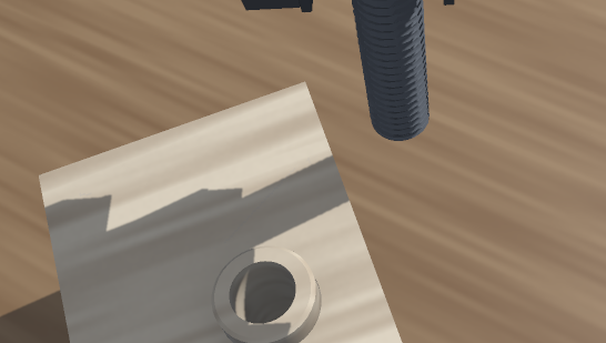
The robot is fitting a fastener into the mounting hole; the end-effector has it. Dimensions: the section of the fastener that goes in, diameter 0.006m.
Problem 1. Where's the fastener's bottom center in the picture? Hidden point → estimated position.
(400, 117)
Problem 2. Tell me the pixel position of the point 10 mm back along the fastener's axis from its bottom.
(393, 53)
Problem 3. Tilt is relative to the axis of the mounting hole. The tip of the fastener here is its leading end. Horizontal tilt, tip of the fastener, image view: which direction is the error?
Left
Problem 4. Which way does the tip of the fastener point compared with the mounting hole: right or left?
Left
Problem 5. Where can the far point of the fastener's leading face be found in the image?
(391, 94)
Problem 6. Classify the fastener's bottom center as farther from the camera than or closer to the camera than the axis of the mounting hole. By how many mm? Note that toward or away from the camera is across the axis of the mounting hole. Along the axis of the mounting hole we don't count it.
12 mm farther
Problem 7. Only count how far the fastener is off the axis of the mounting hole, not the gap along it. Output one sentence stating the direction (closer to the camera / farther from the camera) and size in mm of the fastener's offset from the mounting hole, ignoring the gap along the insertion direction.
The fastener is 12 mm farther from the camera.
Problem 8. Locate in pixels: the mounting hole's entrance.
(262, 291)
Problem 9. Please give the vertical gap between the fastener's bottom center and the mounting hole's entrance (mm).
2
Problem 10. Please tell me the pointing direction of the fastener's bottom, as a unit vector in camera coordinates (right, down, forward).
[0.10, 0.43, 0.90]
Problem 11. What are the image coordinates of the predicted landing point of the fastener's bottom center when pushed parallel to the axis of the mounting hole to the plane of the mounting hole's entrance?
(402, 130)
